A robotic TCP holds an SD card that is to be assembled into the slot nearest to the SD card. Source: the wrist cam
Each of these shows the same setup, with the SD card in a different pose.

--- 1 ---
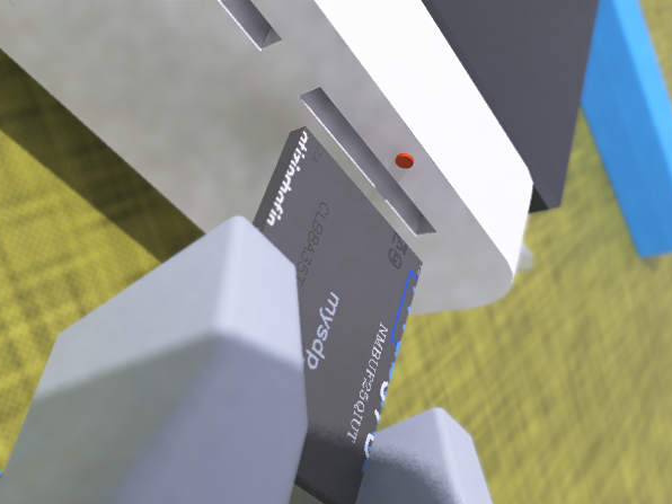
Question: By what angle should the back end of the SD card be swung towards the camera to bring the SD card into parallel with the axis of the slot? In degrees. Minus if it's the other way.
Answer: 0

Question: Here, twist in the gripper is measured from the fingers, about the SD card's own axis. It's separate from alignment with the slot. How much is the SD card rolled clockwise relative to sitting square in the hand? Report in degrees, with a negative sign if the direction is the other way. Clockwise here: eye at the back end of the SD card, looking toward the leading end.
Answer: 0

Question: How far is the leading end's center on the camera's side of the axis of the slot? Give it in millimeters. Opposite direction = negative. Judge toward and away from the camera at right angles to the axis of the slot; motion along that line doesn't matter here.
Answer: 0.0

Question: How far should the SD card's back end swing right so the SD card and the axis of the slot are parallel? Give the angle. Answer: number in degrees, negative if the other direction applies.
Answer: 0
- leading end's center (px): (361, 200)
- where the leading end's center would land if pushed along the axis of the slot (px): (372, 169)

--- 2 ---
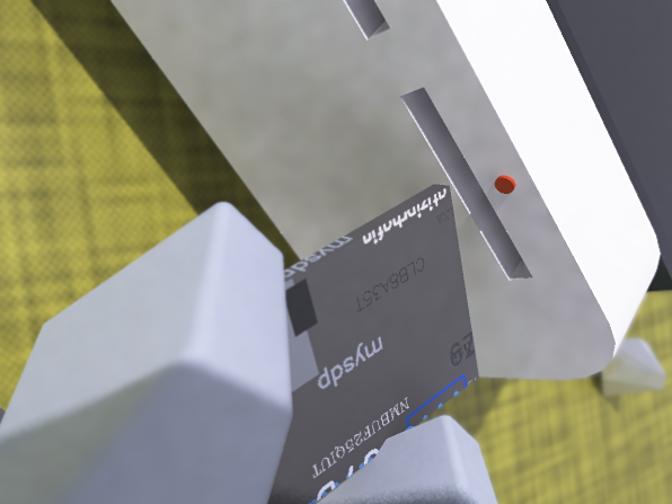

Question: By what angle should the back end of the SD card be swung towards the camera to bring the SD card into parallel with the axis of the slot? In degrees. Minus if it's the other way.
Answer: -3

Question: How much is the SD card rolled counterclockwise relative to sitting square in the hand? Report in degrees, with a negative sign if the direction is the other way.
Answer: -2

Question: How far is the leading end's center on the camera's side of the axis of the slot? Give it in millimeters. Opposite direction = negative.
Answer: -7.8

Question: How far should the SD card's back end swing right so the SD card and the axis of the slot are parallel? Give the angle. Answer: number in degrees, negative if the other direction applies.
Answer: 18
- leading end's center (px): (459, 285)
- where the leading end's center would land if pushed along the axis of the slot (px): (478, 255)

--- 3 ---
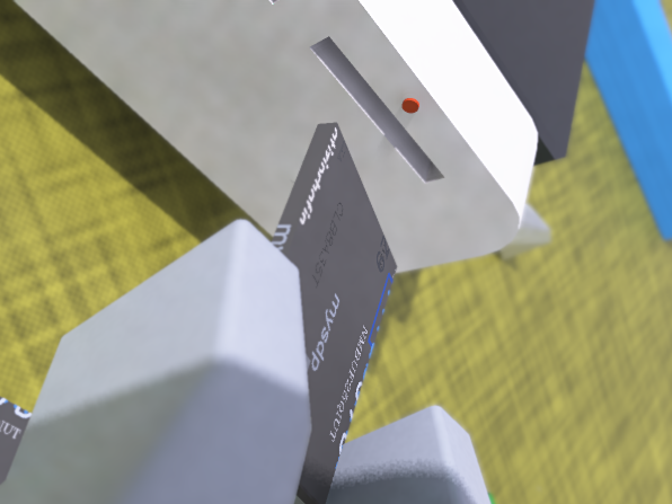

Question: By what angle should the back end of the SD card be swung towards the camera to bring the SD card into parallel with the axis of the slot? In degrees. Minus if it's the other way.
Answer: 0

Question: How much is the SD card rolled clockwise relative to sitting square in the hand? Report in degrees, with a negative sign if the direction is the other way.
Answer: 17

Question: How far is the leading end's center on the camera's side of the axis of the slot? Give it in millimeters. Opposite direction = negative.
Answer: 1.5

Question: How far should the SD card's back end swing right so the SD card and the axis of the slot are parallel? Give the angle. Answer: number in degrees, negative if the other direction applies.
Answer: 0
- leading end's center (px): (362, 201)
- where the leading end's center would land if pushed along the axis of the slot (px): (392, 110)

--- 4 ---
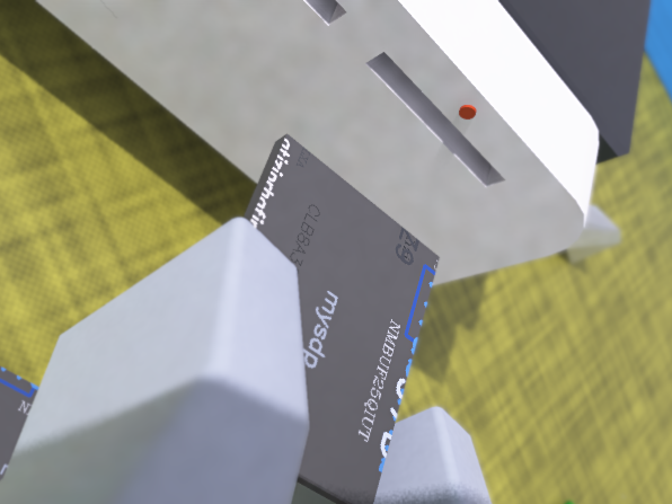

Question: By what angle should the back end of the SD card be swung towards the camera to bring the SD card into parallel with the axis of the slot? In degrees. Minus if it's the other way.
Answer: 0

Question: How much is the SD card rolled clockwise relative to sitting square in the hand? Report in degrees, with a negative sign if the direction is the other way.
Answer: -12

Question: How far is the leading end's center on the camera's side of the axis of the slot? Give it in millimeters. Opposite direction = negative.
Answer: 4.0

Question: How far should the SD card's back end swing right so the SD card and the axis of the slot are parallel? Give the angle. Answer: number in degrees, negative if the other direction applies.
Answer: 0
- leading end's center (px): (361, 200)
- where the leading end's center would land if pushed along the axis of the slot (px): (399, 89)

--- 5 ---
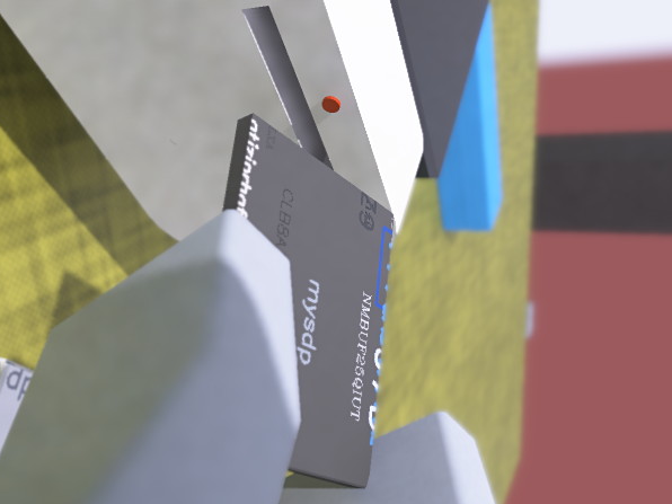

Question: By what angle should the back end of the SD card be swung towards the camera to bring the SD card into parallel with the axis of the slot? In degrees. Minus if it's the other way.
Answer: 8

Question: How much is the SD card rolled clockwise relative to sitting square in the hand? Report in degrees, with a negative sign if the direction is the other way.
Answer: 0

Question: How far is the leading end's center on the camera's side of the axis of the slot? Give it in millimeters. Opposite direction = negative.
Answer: -0.2

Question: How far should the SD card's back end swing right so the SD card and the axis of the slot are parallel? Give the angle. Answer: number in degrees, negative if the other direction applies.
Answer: -12
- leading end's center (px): (323, 169)
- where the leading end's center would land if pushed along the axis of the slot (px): (340, 125)

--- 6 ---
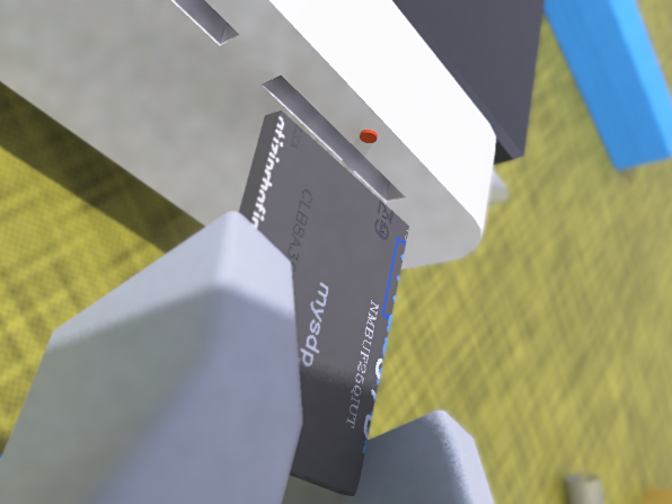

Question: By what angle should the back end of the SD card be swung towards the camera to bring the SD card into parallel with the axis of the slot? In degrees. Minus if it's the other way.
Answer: 4

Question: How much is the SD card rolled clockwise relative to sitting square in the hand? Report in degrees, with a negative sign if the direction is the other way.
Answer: 3

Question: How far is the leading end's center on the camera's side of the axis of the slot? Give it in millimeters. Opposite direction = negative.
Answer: 6.2
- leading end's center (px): (344, 174)
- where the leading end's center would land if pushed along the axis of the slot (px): (358, 114)
